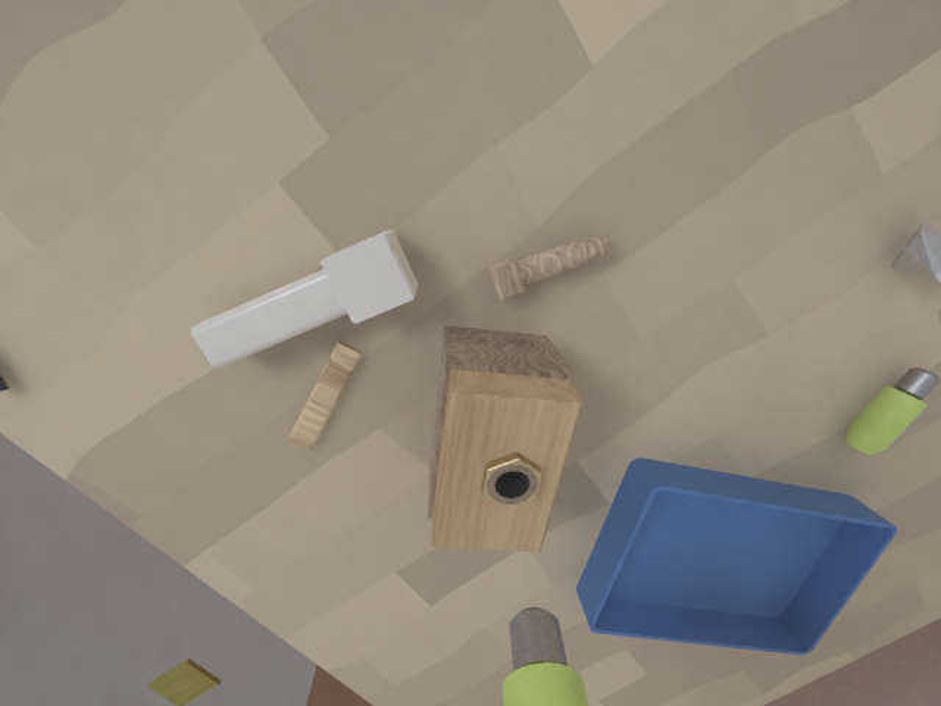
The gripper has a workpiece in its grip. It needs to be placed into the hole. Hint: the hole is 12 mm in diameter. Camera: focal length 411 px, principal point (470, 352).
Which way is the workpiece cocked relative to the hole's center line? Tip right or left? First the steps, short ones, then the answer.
Tip at (533, 618)
10 mm back along its center line: (539, 665)
If it were straight, that would be at (542, 665)
The difference has a component of 2.5 px left
At about 4.69 px/mm, that's 2.5 / 4.69 = 0.5 mm
Its tail end leans asin(0.5 / 10) = 3° that way, so its tip points right
Answer: Right

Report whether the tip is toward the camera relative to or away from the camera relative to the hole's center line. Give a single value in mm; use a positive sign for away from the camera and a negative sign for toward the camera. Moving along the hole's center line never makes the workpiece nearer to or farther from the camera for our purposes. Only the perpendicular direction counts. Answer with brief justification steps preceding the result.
Tip at (533, 618), hole at (512, 484)
Gap along the axis ≈ 46.3 mm
Pushed straight in, it lands at (505, 480)
Its miss has a component of 5.4 px toward the camera
Scale that way ≈ 2.27 px/mm
Offset = 5.4 / 2.27 = 2.4 mm
Answer: -2.4

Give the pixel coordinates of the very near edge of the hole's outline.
(509, 471)

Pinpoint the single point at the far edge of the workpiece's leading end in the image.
(535, 628)

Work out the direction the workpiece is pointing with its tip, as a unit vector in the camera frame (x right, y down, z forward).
[-0.01, -0.42, 0.91]

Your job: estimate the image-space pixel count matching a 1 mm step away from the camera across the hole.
2.3
